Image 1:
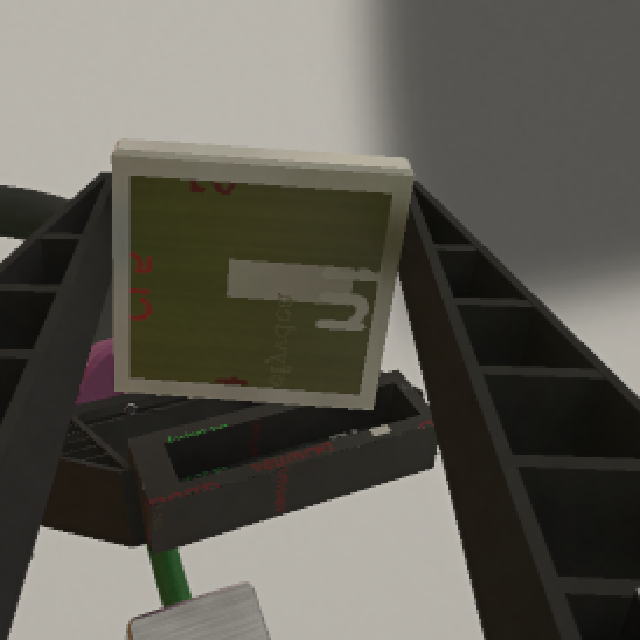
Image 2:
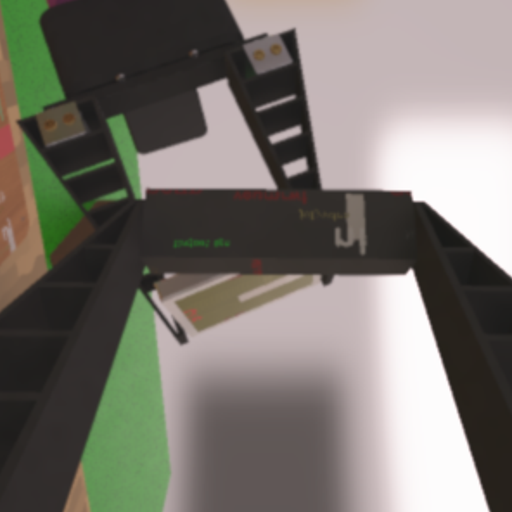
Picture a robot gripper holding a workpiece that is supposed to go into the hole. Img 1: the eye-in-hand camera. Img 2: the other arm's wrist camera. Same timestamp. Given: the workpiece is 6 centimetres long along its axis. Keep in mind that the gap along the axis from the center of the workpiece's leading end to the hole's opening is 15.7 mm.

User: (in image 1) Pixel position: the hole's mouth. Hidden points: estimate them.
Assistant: [295, 428]

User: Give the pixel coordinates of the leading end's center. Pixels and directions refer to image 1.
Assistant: [243, 392]

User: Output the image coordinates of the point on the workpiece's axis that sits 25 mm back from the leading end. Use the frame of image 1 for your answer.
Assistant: [250, 302]

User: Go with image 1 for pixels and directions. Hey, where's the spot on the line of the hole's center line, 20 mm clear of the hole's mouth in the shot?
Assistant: [301, 364]

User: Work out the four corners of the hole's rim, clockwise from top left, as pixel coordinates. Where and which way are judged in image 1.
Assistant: [163, 443], [394, 382], [421, 414], [179, 483]

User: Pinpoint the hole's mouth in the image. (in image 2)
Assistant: [285, 241]

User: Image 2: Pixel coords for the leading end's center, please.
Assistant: [240, 257]

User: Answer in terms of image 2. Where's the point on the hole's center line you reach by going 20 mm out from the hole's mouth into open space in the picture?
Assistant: [284, 262]

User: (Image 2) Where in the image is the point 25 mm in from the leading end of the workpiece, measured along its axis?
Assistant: [246, 279]

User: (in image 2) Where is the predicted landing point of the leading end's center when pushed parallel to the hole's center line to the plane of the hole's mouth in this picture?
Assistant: [237, 241]

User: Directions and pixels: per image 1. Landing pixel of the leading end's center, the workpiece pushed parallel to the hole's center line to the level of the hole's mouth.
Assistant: [241, 443]

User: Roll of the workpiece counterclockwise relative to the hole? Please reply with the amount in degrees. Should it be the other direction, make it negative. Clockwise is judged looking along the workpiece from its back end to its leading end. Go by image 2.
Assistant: -24

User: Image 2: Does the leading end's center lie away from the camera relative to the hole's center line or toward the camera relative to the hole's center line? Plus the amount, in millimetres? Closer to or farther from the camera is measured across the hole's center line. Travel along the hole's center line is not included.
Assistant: 1.2 mm away

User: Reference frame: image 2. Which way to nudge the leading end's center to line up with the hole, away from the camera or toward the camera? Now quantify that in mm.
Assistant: 1.2 mm toward

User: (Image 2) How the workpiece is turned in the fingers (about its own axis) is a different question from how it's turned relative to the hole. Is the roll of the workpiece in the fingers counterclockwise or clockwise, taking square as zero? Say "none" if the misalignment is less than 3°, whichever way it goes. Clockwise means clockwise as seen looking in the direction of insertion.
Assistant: none

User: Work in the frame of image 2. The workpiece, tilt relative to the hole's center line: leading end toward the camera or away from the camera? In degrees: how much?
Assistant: 1° away

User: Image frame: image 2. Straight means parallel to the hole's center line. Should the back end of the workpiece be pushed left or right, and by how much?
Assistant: Left, 2°

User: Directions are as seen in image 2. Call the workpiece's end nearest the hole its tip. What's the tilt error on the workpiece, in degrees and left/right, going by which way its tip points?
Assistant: 2° left

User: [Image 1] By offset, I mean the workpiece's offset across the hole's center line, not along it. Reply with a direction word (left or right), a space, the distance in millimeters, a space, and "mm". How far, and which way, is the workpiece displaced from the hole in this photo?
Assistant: left 12.9 mm

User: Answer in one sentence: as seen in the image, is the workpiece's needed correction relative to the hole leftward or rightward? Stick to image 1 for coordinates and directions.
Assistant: Its needed correction is rightward.
